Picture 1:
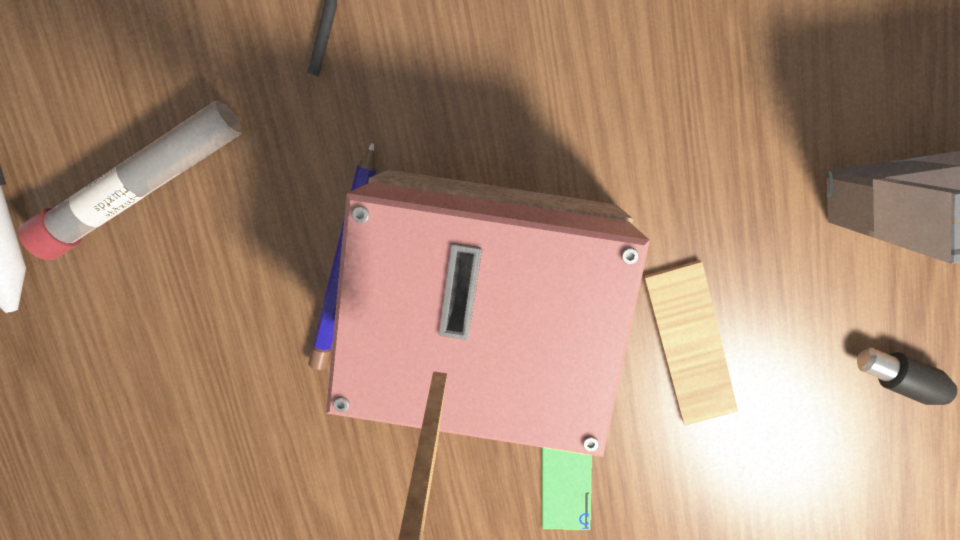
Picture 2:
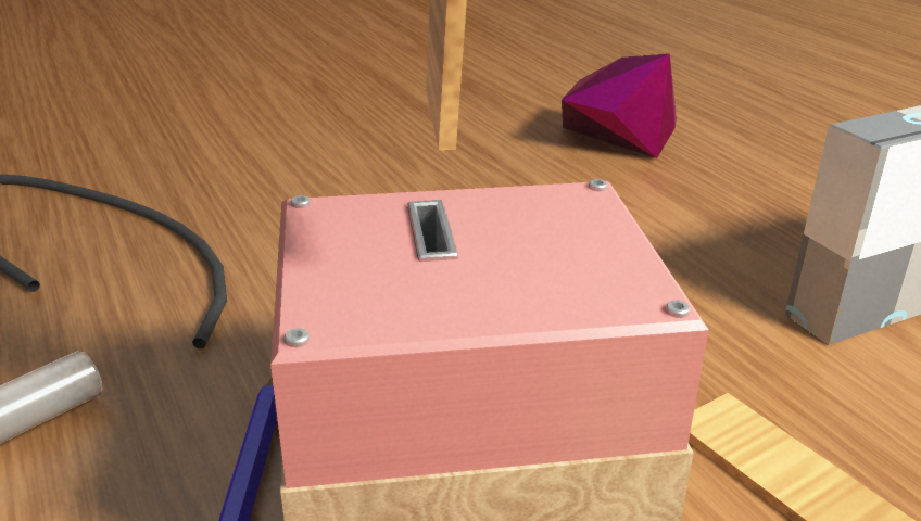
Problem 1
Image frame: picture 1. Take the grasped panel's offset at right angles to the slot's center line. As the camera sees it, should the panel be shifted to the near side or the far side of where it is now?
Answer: the near side
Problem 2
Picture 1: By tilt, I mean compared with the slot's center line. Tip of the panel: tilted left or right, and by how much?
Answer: Left by 3°
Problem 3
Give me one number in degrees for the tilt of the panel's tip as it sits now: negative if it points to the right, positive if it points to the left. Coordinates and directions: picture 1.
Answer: +3°
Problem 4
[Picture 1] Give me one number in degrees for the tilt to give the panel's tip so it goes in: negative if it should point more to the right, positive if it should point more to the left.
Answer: -3°
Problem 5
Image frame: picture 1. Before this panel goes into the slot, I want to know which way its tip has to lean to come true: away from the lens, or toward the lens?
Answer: Away from the lens
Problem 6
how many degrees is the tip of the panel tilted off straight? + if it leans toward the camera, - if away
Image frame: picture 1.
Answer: +10°
